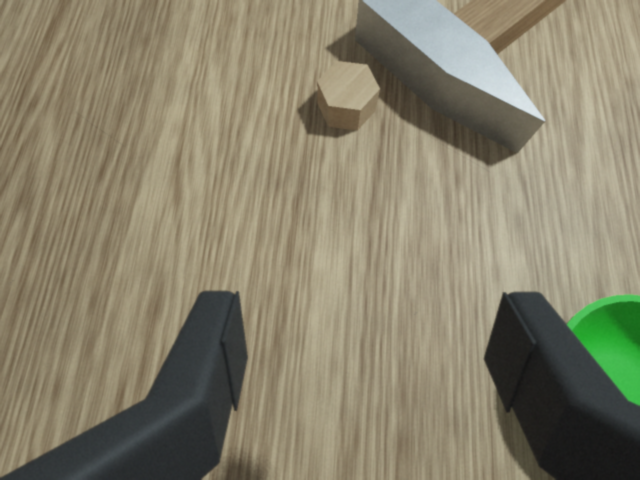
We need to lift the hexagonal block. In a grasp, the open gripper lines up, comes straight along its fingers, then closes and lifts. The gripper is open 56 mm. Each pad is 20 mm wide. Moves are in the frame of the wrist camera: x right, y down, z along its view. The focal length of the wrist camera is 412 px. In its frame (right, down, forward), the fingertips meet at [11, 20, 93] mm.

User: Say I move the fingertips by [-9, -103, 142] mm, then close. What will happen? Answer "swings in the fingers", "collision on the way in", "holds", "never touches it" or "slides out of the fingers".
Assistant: collision on the way in

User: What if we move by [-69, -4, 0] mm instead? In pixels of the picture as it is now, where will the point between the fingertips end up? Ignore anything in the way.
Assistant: [63, 306]
